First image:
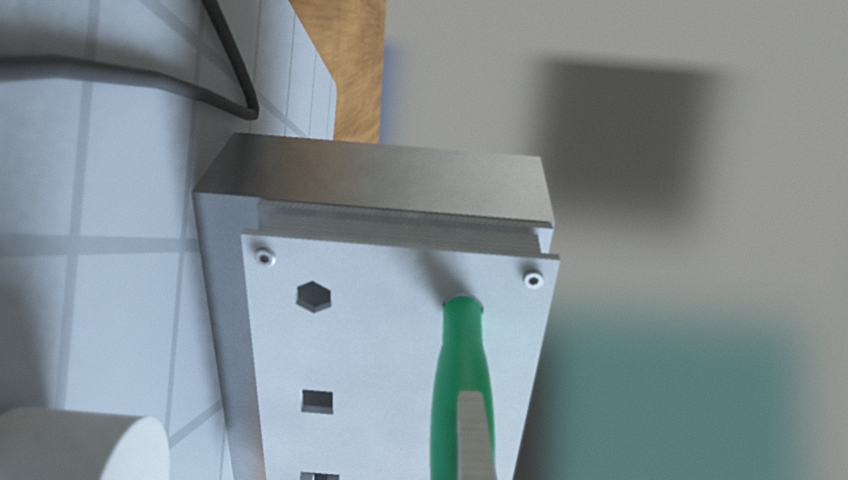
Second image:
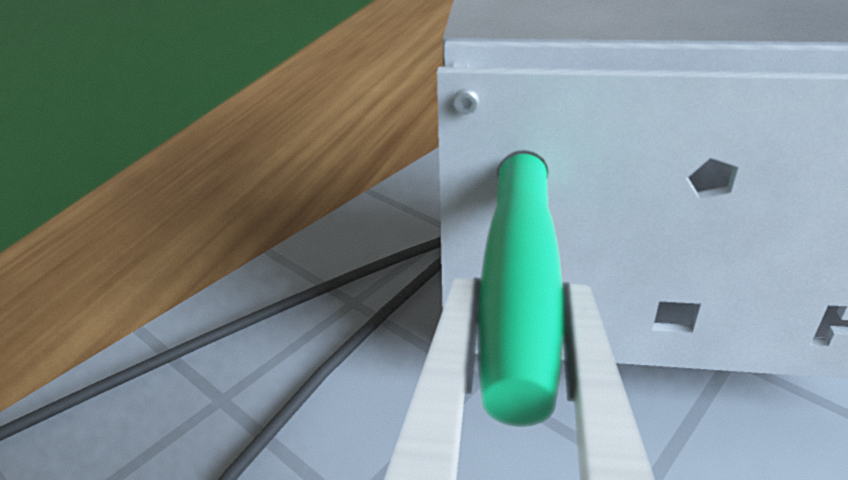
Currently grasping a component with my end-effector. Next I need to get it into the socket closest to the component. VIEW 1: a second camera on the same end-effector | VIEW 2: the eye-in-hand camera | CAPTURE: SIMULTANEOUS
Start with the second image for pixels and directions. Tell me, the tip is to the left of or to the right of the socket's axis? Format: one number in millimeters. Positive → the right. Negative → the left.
0

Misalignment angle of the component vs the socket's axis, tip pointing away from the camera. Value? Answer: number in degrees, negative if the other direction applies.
0
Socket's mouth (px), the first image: [462, 309]
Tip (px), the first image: [462, 310]
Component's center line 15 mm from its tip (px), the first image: [462, 351]
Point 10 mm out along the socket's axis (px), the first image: [462, 336]
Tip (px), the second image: [522, 173]
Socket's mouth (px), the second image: [522, 172]
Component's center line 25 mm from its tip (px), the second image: [521, 247]
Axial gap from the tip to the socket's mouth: 0 mm
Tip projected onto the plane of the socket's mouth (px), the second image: [522, 173]
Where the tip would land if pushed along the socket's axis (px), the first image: [462, 309]

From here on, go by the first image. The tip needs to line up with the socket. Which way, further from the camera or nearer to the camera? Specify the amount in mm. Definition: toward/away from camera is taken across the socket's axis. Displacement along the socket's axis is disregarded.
0 mm
